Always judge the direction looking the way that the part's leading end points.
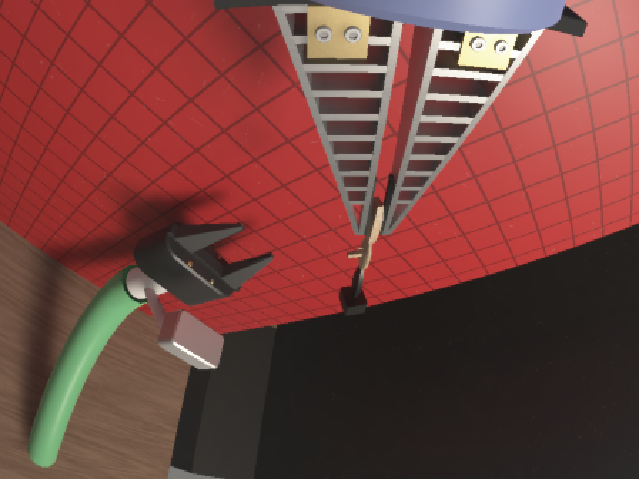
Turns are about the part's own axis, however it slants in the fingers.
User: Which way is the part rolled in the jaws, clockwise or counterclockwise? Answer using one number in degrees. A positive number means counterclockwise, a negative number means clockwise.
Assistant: 12
